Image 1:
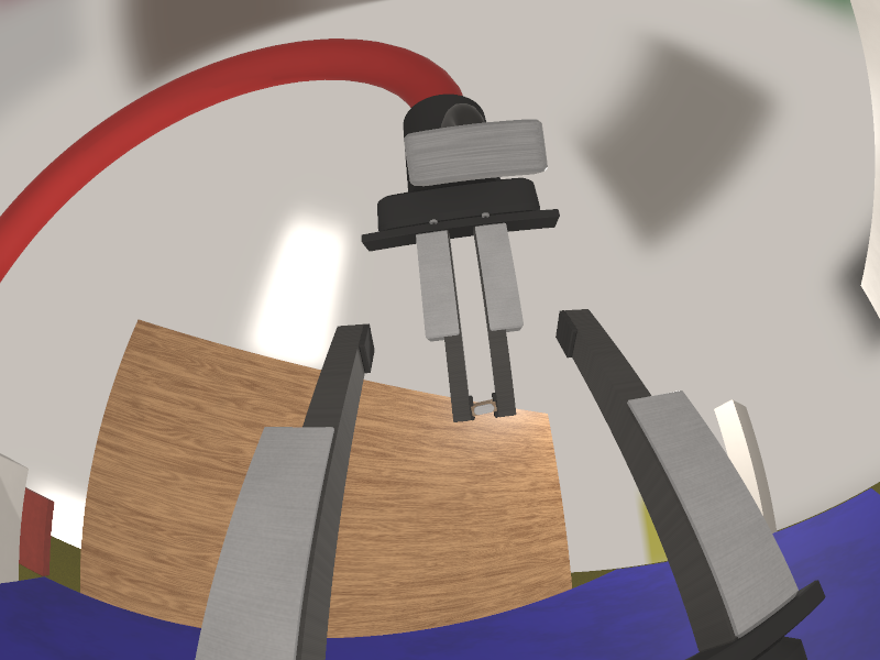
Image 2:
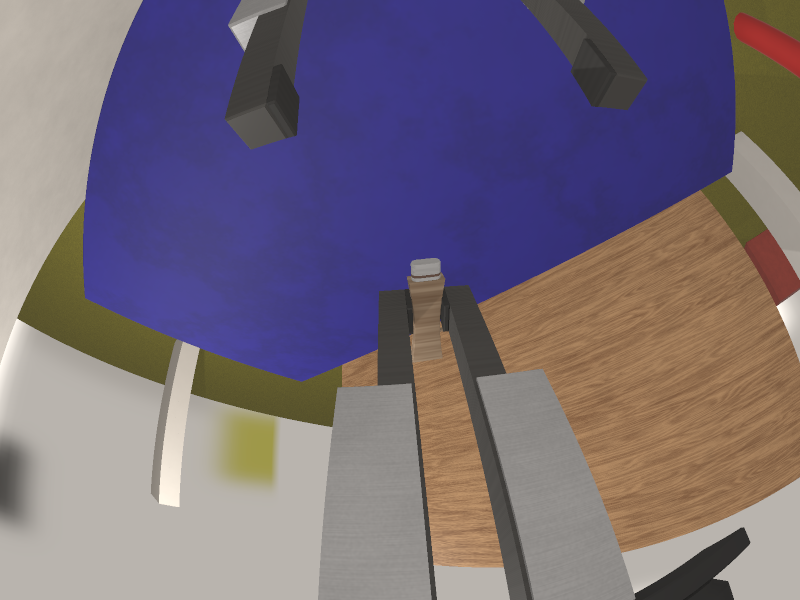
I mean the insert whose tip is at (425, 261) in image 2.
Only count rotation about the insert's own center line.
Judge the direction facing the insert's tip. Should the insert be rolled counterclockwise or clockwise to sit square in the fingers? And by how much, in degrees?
clockwise, 6 deg
